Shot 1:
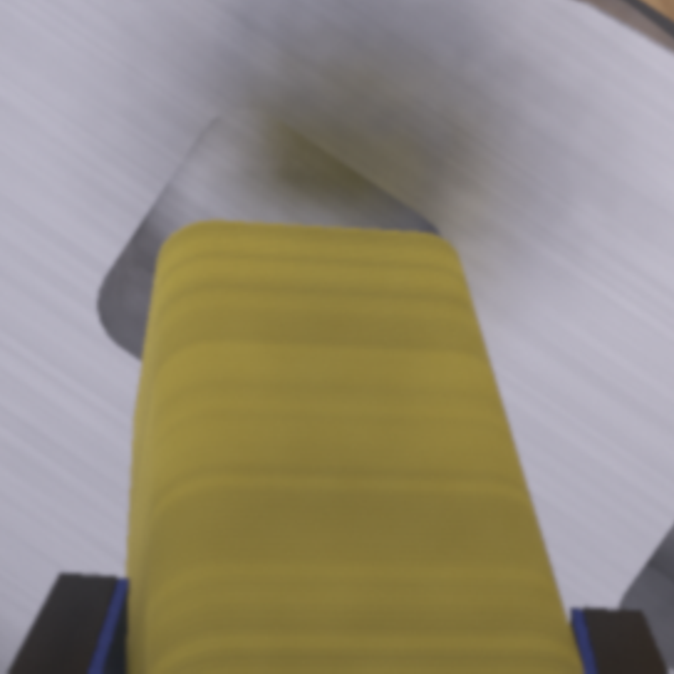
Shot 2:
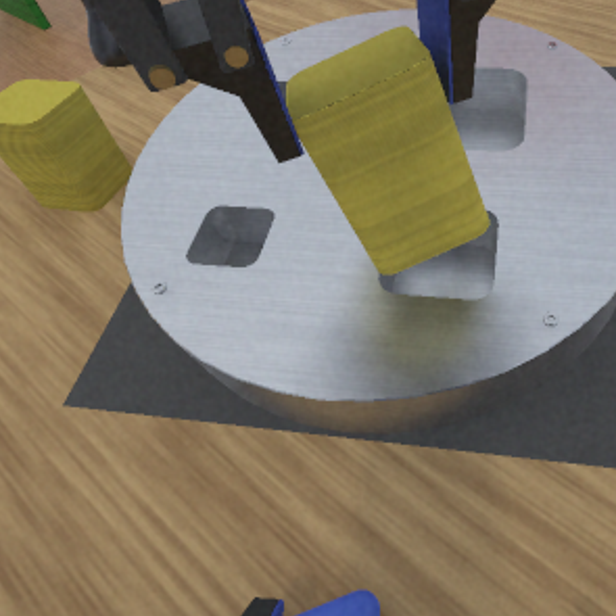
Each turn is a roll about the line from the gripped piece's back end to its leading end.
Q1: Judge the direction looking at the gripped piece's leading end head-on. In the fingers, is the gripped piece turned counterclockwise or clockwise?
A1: counterclockwise

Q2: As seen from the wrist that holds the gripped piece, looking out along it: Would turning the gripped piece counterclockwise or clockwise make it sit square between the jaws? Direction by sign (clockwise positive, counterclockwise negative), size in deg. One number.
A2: -9

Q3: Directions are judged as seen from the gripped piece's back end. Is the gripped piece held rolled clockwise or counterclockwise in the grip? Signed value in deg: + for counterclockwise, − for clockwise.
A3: -9
